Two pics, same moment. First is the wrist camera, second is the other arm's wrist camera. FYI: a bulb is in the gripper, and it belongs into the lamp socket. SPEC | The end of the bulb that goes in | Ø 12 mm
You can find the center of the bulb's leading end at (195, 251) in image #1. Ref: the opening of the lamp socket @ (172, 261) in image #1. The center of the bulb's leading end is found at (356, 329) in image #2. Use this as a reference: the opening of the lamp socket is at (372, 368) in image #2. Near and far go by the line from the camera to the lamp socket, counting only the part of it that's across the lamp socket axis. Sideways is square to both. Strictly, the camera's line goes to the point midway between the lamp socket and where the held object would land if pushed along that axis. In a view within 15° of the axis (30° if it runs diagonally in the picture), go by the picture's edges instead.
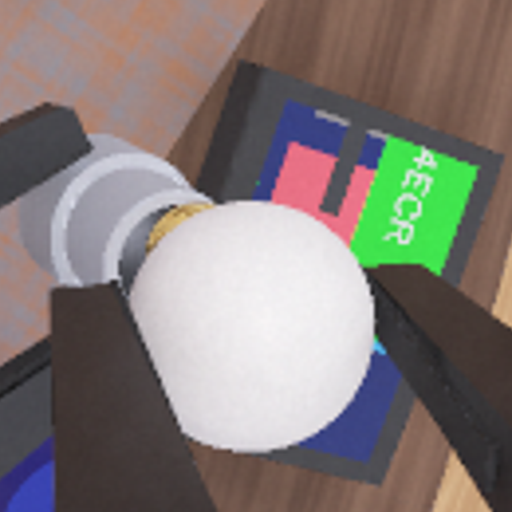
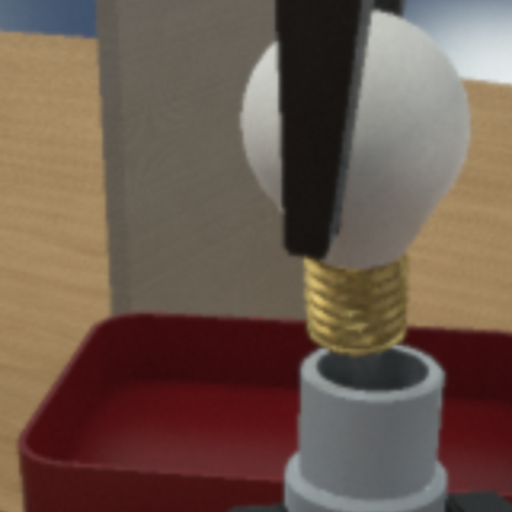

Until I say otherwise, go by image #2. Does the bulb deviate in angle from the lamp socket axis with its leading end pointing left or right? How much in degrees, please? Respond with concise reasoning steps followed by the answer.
Leading end at (356, 329)
20 mm back along its center line: (356, 177)
If it were straight, that would be at (363, 162)
The difference has a component of 5.6 px left
At about 9.06 px/mm, that's 5.6 / 9.06 = 0.6 mm
Its tail end leans asin(0.6 / 20) = 2° that way, so its leading end points right
Answer: right, 2 degrees
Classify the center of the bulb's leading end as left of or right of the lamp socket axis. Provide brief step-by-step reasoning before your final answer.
Leading end at (356, 329), lamp socket at (372, 368)
Gap along the axis ≈ 4.3 mm
Pushed straight in, it lands at (355, 362)
Its miss has a component of 17.5 px left
Scale that way ≈ 8.5 px/mm
Offset = 17.5 / 8.5 = 2.1 mm
Answer: left
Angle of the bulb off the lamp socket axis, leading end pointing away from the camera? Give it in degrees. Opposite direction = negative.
+13
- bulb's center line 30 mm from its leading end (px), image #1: (258, 337)
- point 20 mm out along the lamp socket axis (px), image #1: (249, 310)
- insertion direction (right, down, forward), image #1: [-0.26, -0.18, 0.95]
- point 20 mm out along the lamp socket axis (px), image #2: (380, 203)
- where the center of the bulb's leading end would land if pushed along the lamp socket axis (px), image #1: (179, 241)
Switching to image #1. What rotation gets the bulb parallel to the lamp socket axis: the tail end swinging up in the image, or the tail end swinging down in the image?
up
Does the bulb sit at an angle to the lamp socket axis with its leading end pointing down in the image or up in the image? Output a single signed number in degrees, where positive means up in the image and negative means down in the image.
+8
